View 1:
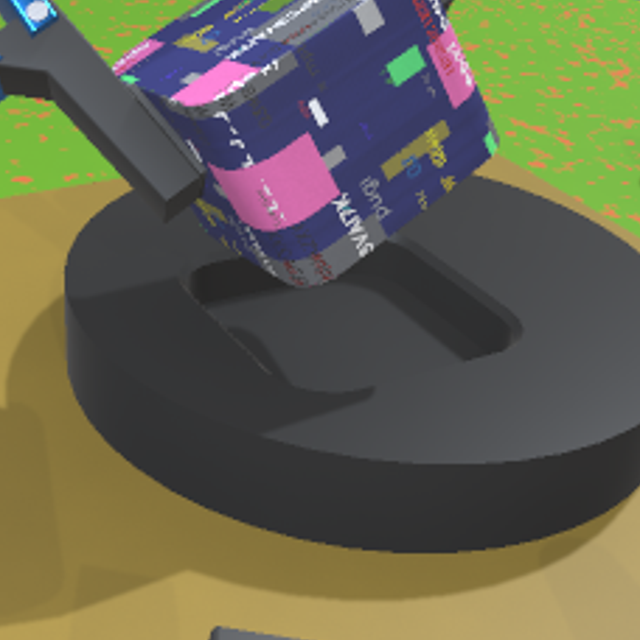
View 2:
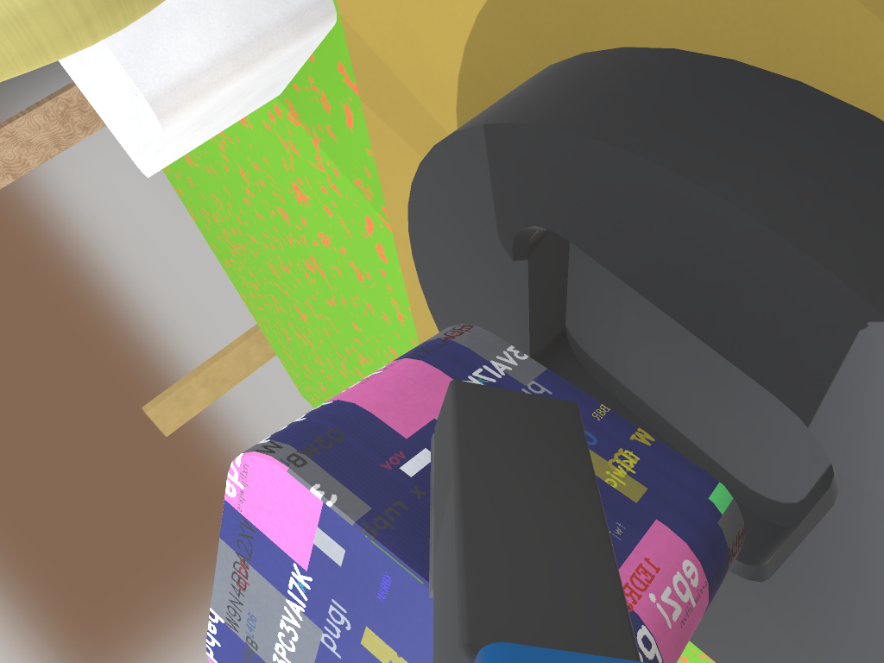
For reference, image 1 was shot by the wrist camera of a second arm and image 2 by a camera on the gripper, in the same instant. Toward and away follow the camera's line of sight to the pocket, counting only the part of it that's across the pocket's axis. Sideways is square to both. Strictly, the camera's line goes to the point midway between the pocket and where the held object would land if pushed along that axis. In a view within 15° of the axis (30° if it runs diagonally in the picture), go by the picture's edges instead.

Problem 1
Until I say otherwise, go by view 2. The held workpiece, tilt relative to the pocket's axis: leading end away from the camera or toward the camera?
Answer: away

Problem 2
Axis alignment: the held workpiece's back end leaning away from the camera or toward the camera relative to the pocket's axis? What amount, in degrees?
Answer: toward, 30°

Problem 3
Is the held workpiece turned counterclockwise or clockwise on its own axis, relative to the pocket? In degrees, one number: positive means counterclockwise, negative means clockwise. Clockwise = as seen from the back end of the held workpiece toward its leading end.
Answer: 0

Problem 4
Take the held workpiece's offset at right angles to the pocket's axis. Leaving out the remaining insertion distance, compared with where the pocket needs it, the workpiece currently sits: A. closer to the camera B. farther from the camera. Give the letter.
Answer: A

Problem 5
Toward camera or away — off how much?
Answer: 4 mm toward the camera.

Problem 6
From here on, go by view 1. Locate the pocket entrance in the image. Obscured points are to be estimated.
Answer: (349, 298)

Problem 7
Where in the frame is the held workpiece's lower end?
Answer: (345, 183)

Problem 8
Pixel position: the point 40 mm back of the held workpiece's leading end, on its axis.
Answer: (267, 34)

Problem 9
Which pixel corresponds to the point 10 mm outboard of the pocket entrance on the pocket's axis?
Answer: (353, 260)

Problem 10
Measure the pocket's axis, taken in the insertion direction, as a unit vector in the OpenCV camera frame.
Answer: [-0.06, 0.83, 0.56]

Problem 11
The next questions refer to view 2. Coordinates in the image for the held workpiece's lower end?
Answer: (535, 519)

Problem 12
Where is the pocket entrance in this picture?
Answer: (641, 414)

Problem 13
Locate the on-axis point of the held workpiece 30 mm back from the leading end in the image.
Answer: (431, 629)

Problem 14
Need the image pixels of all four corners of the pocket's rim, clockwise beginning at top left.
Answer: (518, 210), (849, 462), (746, 588), (524, 387)

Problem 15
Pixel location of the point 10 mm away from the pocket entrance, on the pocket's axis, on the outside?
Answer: (604, 448)

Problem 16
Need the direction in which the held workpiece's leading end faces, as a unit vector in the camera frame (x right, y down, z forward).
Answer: [0.59, -0.36, 0.72]

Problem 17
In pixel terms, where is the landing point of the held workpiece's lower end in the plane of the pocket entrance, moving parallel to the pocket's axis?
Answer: (651, 412)

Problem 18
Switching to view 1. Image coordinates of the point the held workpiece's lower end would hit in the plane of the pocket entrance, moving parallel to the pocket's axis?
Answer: (333, 297)

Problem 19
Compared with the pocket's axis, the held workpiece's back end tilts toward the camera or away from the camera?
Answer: toward

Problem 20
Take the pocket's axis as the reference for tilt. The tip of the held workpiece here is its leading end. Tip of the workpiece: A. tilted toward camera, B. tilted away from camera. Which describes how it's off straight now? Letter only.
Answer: B
